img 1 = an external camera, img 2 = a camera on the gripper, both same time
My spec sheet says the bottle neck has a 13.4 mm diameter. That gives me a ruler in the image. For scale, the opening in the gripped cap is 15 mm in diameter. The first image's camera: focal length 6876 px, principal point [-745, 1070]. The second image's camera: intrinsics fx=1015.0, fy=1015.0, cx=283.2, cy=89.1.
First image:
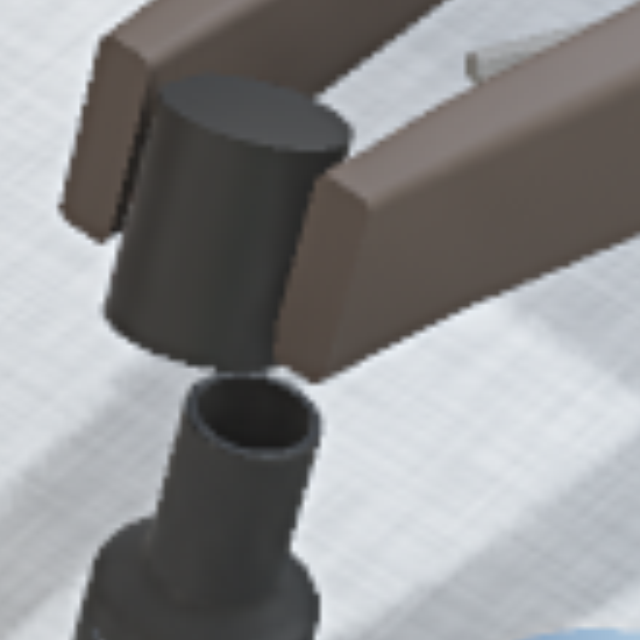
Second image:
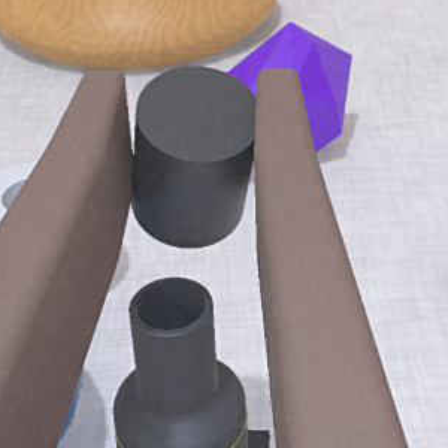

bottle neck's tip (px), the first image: [254, 413]
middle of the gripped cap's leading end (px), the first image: [196, 333]
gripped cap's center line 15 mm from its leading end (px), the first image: [237, 183]
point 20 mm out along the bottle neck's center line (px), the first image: [298, 248]
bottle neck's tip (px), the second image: [170, 304]
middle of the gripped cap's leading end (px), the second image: [187, 201]
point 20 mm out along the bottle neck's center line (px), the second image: [162, 204]
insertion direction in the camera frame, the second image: [0.01, 0.85, 0.53]
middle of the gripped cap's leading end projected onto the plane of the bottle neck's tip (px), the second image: [192, 263]
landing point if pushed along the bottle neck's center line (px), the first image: [168, 440]
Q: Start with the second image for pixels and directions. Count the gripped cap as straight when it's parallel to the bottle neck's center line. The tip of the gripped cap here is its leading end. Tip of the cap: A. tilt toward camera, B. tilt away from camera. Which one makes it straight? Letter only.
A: A
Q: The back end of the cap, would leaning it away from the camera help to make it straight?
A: Yes
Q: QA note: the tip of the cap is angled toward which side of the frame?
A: Left
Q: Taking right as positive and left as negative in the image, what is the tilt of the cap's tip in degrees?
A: -6°
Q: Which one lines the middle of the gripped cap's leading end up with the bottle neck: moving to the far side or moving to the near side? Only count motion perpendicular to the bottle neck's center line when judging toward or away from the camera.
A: near side
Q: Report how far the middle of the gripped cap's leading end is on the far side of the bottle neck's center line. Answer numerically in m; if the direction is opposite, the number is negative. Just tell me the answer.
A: 0.0092
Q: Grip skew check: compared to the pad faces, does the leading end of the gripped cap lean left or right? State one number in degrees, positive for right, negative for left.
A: -9
